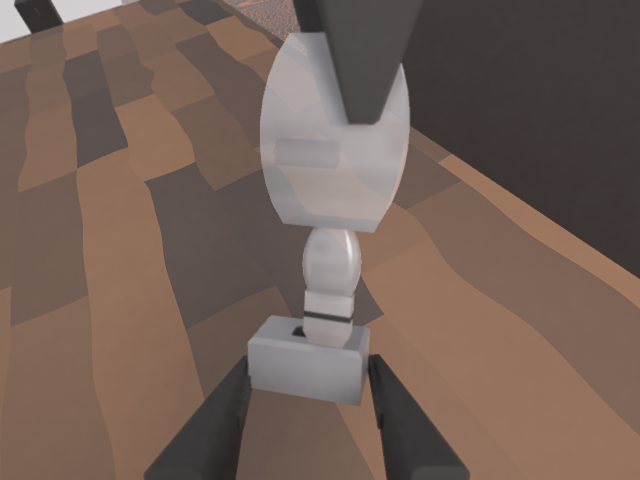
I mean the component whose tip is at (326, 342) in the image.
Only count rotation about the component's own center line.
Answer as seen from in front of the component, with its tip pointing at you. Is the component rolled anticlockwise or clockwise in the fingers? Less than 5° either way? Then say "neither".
Anticlockwise
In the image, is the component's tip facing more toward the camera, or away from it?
Away
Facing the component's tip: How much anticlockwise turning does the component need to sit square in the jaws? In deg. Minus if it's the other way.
-20.9
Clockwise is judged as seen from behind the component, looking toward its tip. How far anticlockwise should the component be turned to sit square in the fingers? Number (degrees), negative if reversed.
20.9
